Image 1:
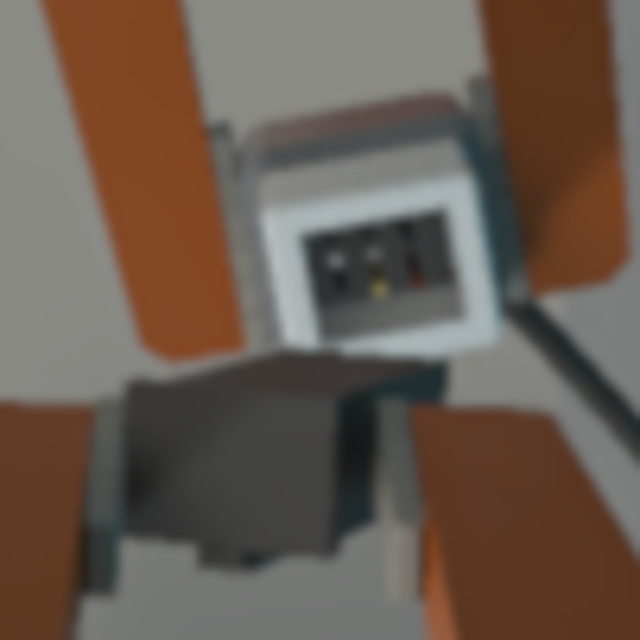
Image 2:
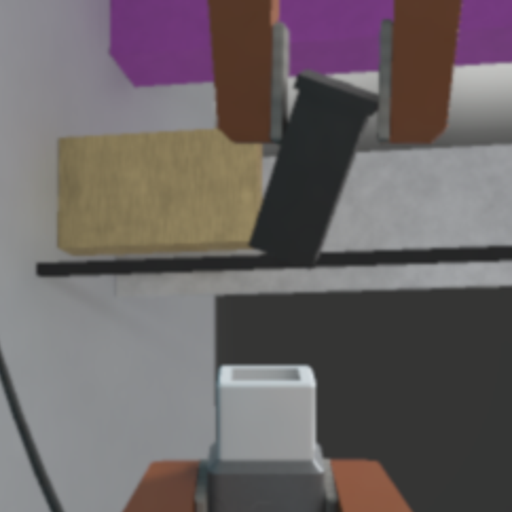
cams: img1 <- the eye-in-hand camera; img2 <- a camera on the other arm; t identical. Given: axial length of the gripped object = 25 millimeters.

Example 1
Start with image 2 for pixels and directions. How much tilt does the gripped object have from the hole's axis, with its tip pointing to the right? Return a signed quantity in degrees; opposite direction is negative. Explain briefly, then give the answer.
Tip at (283, 252)
20 mm back along its center line: (328, 121)
If it were straight, that would be at (284, 112)
The difference has a component of 43.2 px to the right
At about 7.13 px/mm, that's 43.2 / 7.13 = 6.1 mm
Its rear end leans asin(6.1 / 20) = 18° that way, so its tip points to the left
Final answer: -18

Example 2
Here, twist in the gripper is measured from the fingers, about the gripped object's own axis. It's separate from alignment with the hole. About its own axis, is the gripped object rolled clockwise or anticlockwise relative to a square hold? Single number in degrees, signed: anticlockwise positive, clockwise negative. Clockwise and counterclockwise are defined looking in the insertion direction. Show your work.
Across its tip, its midline runs from (252, 240) to (314, 264)
Square in the fingers, that would run from (252, 240) to (314, 263)
So it's rolled about 2° clockwise
Final answer: -2

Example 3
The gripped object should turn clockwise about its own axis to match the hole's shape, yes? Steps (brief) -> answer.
Across its tip, its midline runs from (252, 240) to (314, 264)
Matched to the hole, that would run from (252, 242) to (315, 262)
So it's rolled about 11° clockwise
Final answer: No

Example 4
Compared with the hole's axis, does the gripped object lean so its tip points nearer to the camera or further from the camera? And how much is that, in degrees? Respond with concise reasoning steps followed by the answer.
If it were straight, the gripped object would be seen about 84° from end-on
It's seen about 72° from end-on
Its rear end leans 84 - 72 = 12° nearer to the camera, so its tip points further from the camera
Final answer: Further, 12°

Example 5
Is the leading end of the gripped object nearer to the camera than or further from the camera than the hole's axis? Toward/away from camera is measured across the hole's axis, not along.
Further

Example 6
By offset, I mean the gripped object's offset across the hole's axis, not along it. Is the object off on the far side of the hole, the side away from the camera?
Yes
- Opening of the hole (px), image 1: (384, 276)
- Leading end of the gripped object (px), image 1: (367, 415)
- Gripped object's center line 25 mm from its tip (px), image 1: (226, 469)
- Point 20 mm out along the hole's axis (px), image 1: (404, 358)
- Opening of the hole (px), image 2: (265, 374)
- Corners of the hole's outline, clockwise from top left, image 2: (232, 368), (298, 368), (301, 380), (230, 380)
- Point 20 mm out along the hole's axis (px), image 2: (266, 237)
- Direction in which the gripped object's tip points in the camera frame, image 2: [-0.30, 0.87, 0.39]
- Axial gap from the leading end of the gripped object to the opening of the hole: 17.5 mm
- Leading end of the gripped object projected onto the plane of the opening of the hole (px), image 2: (283, 368)
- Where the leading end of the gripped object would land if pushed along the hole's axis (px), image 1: (353, 338)

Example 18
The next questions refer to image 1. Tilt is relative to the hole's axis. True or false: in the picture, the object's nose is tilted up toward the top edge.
False

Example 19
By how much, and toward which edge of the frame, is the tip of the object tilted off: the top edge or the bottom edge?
9° toward the bottom edge
